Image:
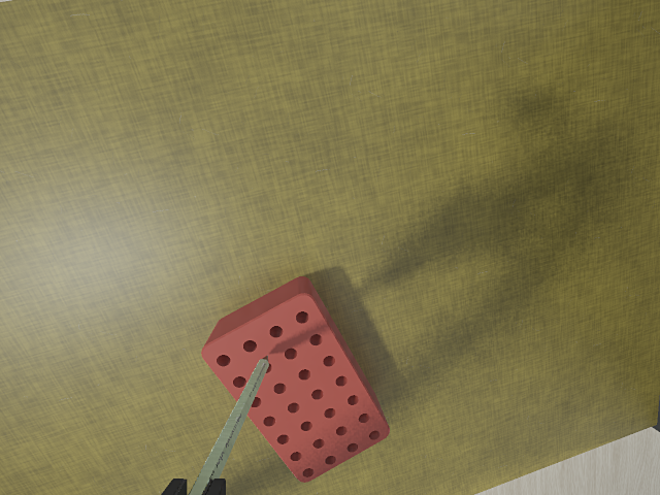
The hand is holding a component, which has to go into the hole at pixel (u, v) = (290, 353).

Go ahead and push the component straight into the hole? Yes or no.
No. Swing the component's back end 10° right and 5° farther from the camera, pivoting on its leading end. Shift the component 21.5 mm right. Then slide it straight in.

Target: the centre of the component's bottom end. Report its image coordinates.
(267, 355)

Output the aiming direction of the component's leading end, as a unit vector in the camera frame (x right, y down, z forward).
[0.02, -0.11, 0.99]

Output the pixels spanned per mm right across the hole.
1.1

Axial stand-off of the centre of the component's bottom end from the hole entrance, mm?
2.1 mm

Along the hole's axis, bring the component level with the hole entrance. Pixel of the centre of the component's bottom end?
(267, 354)
